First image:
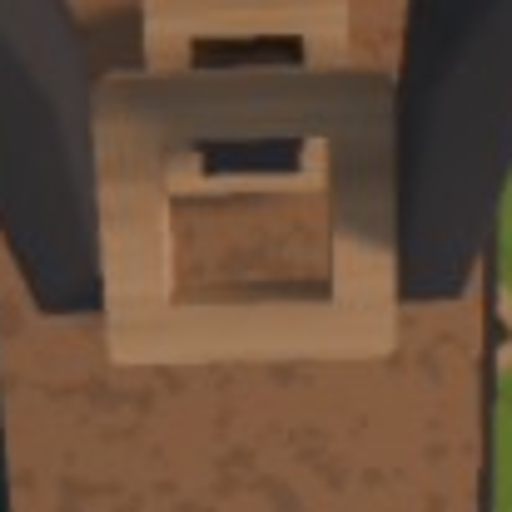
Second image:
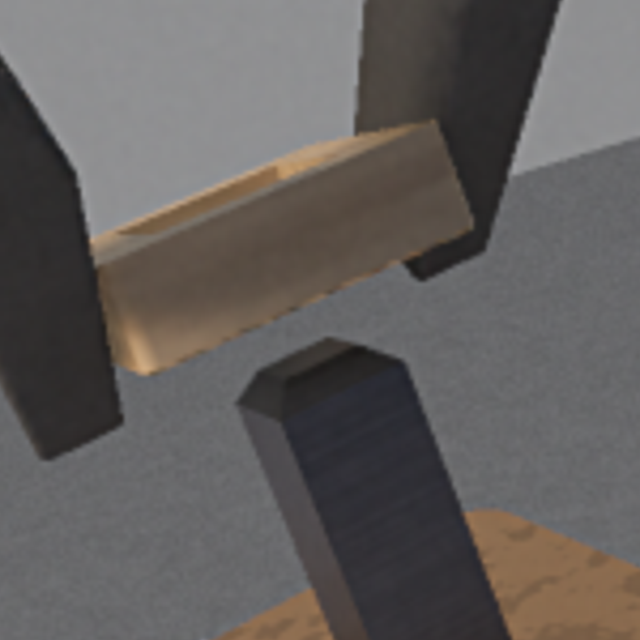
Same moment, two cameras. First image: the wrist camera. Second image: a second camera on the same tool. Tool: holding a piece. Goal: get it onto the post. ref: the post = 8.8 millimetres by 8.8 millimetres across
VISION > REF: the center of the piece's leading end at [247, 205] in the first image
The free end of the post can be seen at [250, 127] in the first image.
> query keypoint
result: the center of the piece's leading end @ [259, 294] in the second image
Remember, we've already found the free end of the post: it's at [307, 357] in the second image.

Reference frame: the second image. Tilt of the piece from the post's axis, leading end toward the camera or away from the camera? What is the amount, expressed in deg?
2° toward

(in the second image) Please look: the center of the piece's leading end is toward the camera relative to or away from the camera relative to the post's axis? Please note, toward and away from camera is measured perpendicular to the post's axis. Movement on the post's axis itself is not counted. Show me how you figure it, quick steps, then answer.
Leading end at [259, 294], post at [307, 357]
Gap along the axis ≈ 3.8 mm
Pushed straight on, it lands at [280, 345]
Its miss has a component of 20.8 px away from the camera
Scale that way ≈ 3.49 px/mm
Offset = 20.8 / 3.49 = 6.0 mm
Answer: away

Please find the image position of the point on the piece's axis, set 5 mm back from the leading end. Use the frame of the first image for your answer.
[247, 218]

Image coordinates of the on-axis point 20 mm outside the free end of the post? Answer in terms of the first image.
[252, 159]

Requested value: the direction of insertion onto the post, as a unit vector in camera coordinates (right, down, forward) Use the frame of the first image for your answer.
[-0.02, -0.25, 0.97]

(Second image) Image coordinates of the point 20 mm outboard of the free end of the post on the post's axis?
[186, 55]

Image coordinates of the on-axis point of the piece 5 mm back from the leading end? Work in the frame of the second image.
[232, 224]

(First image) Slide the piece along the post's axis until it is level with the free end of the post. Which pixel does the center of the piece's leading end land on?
[247, 197]

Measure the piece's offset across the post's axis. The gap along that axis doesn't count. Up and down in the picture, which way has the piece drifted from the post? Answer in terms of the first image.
Down

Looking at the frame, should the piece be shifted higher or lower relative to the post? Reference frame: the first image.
Higher
